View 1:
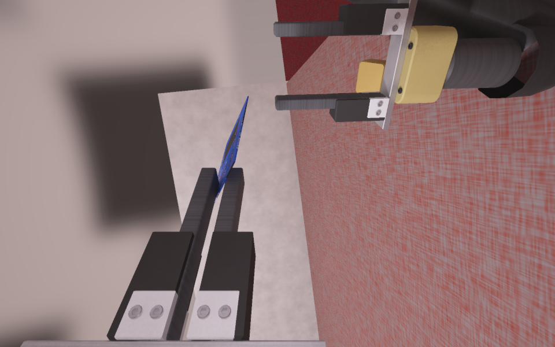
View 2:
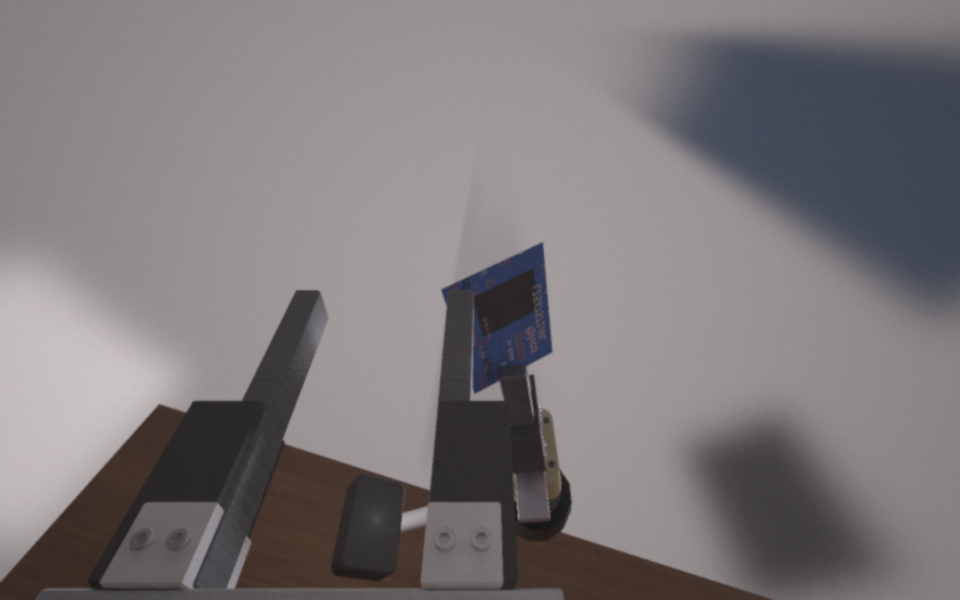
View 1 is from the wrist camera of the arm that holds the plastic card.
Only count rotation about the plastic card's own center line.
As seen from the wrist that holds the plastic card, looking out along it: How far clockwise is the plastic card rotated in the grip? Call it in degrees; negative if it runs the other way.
+26

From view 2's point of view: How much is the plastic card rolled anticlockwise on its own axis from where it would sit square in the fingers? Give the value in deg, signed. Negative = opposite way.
+26

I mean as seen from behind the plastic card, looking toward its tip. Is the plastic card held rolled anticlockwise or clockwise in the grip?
clockwise
